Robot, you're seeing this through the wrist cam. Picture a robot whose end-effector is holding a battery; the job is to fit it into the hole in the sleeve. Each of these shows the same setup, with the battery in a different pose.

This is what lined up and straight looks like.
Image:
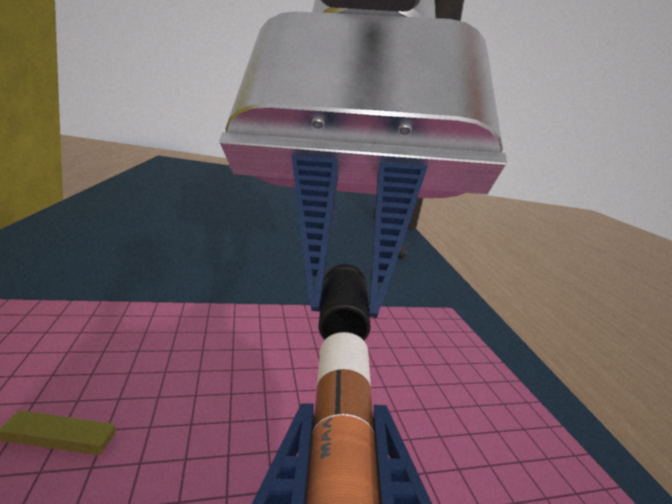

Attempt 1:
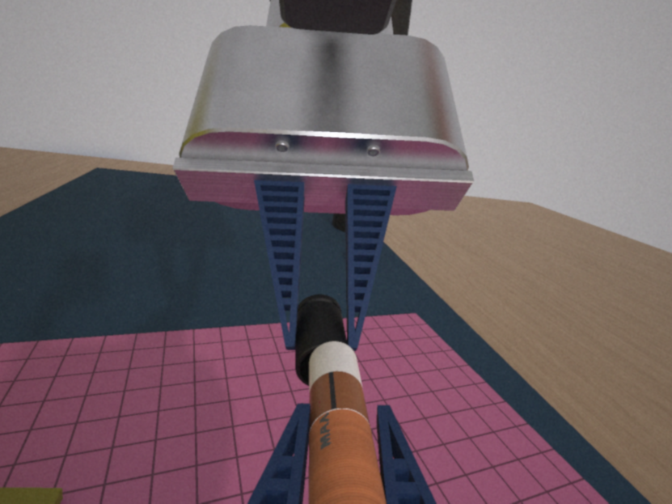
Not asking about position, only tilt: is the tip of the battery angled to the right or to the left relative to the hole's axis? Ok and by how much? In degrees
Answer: 1° right

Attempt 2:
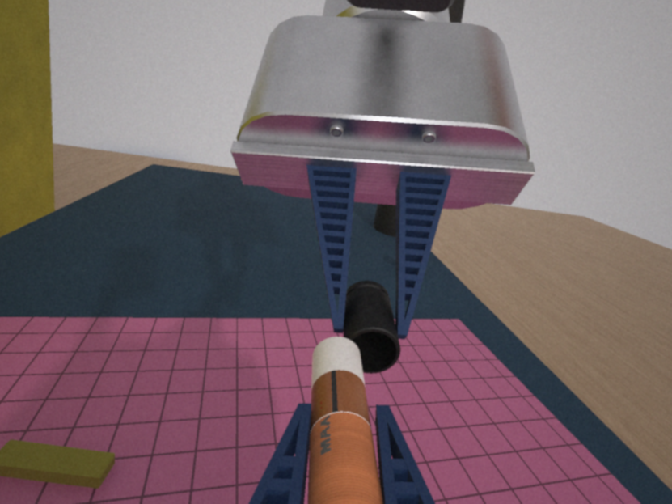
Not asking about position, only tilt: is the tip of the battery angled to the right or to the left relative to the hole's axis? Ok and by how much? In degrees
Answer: 3° left

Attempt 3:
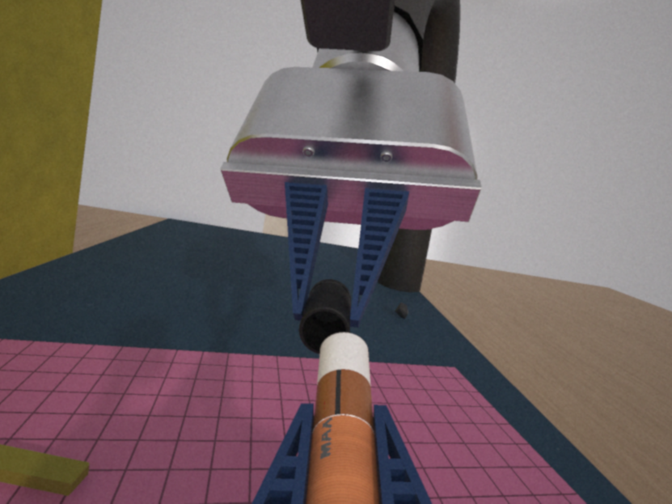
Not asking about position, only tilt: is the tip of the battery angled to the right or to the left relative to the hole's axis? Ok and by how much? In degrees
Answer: 3° left

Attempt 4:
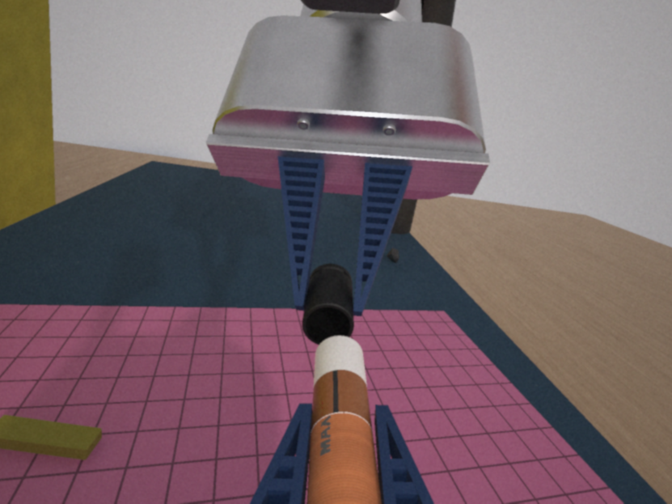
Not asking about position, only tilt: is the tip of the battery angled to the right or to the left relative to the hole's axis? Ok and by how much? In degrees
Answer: 2° left
